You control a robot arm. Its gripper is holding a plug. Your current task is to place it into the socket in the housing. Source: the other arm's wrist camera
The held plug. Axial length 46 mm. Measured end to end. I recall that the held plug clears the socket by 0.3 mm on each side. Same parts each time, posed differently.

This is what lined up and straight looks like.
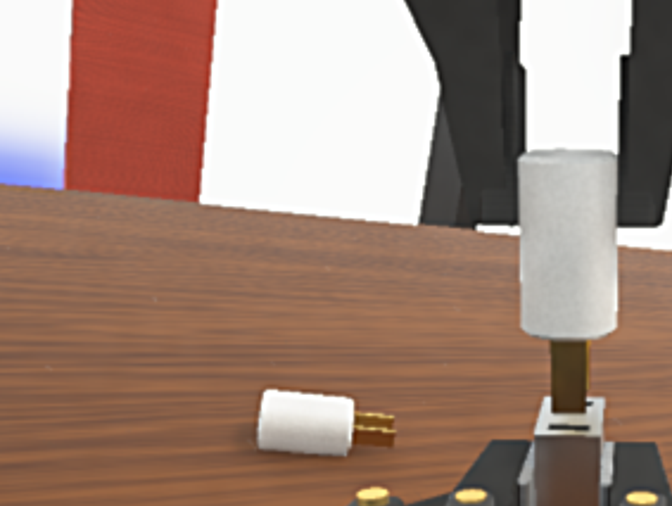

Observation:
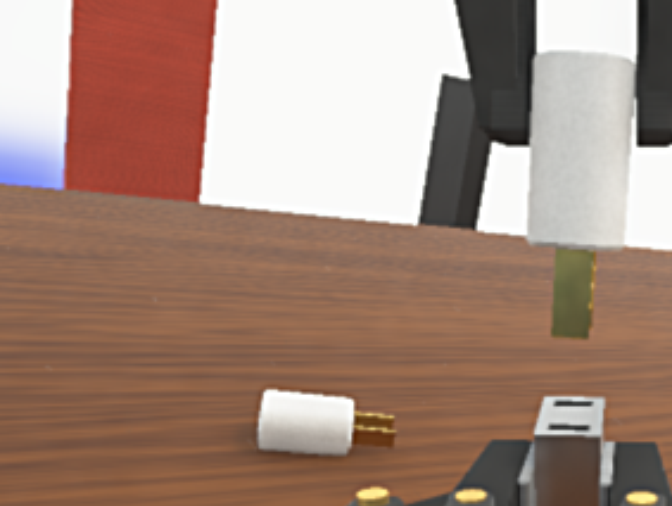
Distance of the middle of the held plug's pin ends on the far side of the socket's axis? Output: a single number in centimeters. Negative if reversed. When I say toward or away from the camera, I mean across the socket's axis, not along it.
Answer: -0.68
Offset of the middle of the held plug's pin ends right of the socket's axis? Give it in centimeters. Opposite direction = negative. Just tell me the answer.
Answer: 0.03
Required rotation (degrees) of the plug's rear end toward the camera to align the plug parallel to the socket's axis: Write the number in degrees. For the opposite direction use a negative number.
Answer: 7.8
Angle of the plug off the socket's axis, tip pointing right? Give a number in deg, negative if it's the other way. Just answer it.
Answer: -3.3

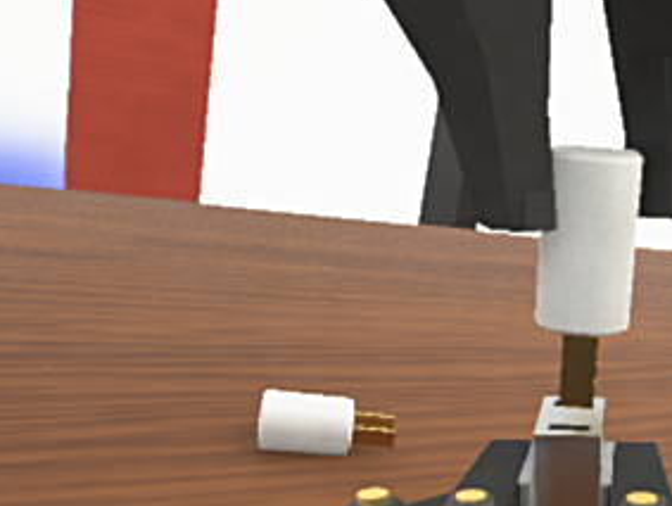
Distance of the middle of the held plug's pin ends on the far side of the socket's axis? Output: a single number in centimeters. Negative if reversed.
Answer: 0.18
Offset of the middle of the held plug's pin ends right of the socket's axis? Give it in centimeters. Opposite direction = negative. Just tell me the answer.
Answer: 0.14
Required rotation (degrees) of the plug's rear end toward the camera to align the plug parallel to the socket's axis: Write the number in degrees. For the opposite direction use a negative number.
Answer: 0.0
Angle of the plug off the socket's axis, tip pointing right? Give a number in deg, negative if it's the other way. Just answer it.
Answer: -3.8

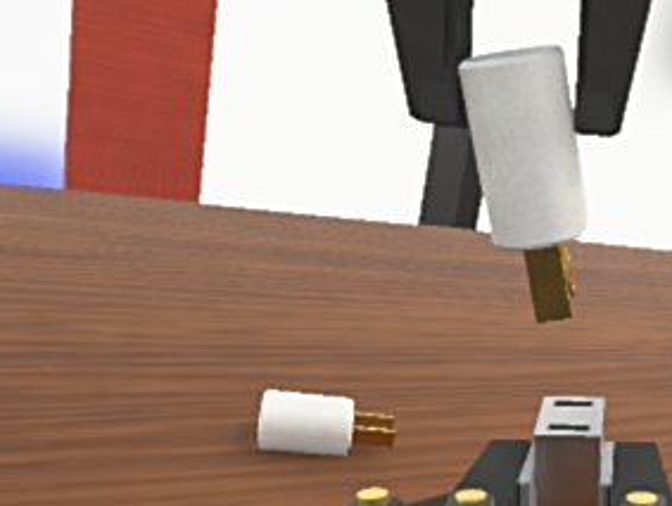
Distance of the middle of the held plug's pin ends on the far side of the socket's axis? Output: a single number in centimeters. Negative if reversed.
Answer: 0.34
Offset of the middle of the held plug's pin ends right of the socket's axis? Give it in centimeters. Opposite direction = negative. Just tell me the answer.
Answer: -0.26
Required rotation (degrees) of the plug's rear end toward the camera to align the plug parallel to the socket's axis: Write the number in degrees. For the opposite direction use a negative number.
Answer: -5.1
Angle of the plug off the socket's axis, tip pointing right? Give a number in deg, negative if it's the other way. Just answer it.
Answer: 8.6

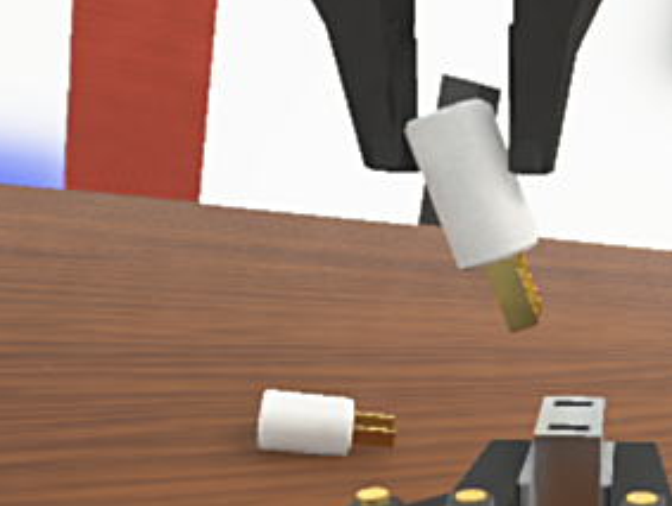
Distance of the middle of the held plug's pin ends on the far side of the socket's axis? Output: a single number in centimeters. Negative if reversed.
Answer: 2.71
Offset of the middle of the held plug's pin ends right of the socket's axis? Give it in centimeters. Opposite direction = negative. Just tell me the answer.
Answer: -0.84
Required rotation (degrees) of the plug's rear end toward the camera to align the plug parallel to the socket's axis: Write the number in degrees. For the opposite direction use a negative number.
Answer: 5.6
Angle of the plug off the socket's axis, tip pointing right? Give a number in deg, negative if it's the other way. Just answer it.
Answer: 19.6

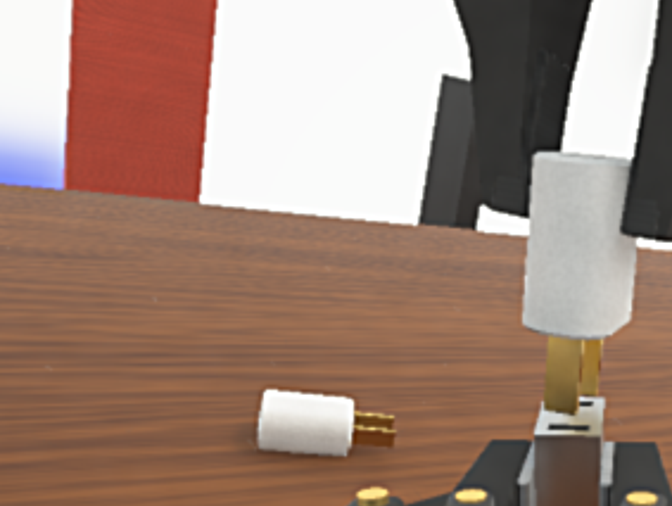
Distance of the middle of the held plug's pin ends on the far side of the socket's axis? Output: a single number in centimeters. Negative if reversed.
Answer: 0.02
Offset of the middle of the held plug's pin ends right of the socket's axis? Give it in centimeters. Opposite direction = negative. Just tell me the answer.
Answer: 0.00
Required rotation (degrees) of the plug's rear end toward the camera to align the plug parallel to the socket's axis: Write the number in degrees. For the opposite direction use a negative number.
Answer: 2.3
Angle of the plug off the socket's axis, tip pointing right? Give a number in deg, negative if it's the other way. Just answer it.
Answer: -4.8

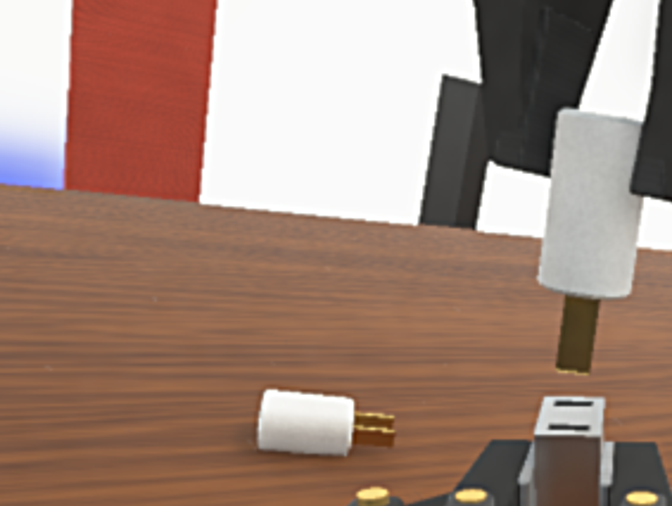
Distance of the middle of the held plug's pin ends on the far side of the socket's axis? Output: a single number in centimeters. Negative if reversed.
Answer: 0.31
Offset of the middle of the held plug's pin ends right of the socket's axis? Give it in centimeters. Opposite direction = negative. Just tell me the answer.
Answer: 0.06
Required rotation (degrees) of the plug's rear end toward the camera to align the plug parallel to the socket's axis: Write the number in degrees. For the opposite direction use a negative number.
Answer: 0.9
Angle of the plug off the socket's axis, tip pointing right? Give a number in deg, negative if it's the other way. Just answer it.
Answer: -7.7

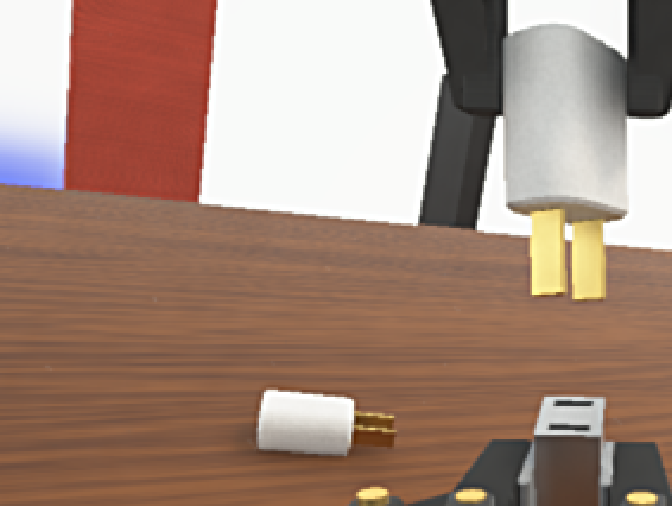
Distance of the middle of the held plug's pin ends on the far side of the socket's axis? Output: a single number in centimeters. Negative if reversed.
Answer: -0.01
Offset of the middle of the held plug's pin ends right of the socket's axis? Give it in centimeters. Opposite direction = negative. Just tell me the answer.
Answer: -0.02
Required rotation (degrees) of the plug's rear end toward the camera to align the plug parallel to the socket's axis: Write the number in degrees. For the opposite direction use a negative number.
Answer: 18.5
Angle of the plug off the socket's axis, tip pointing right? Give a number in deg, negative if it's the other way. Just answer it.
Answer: 0.5
